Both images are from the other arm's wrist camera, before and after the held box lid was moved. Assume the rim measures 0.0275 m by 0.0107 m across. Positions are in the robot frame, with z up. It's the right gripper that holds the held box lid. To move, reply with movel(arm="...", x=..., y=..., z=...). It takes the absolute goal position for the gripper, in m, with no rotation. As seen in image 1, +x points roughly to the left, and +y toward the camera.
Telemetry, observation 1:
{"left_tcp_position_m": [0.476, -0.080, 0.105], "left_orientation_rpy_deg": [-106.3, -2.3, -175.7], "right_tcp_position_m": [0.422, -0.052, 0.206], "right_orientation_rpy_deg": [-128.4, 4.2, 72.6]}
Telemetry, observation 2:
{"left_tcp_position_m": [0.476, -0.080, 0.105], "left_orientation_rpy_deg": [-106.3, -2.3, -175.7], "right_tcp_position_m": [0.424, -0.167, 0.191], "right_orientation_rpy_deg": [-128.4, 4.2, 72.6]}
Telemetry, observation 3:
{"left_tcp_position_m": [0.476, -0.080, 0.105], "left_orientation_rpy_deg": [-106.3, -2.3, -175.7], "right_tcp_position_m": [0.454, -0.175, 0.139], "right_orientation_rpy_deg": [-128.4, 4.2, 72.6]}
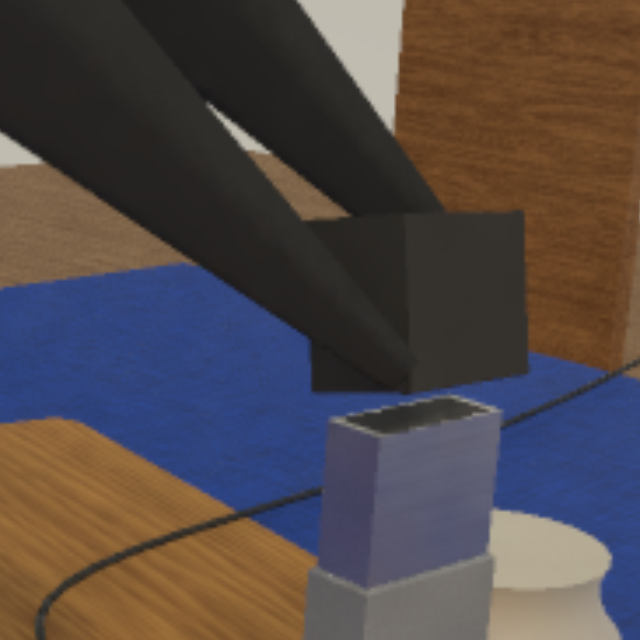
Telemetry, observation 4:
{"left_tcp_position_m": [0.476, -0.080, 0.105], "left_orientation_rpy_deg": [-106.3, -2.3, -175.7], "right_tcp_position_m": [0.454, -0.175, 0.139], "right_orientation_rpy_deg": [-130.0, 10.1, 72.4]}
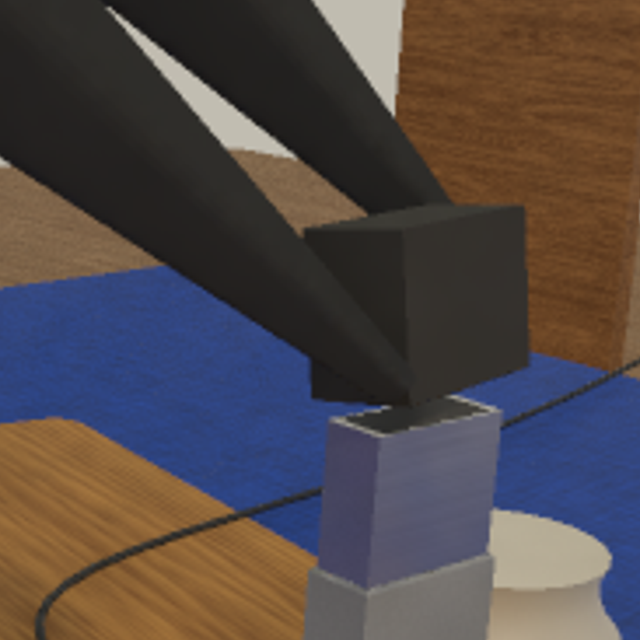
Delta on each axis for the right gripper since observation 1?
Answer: [0.032, -0.123, -0.067]
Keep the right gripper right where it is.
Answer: movel(arm="right", x=0.454, y=-0.175, z=0.139)
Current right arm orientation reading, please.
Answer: [-130.0, 10.1, 72.4]
